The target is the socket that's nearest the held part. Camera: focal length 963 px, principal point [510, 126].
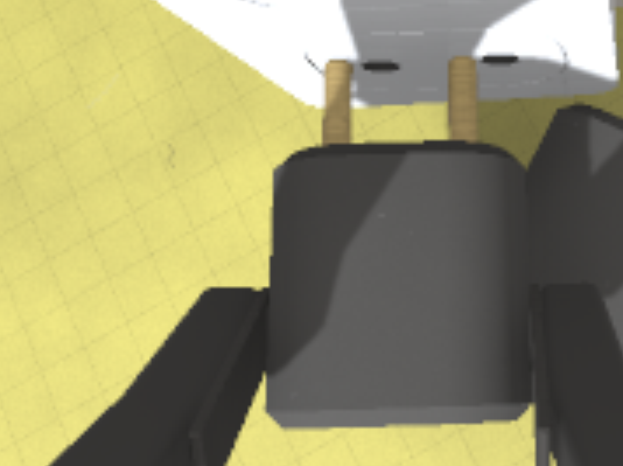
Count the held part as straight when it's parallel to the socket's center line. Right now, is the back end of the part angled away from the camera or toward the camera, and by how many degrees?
Toward the camera, 3 degrees

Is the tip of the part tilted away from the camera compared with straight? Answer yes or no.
yes

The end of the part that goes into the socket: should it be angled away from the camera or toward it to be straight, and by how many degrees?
Toward the camera, 3°

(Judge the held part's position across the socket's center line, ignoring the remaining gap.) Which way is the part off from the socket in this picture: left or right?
left

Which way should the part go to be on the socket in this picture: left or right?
right

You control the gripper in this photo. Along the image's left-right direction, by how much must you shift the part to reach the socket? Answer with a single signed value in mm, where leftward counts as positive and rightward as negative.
-6 mm

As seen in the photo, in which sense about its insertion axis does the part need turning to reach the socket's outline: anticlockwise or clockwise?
anticlockwise

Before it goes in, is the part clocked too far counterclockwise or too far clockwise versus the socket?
clockwise
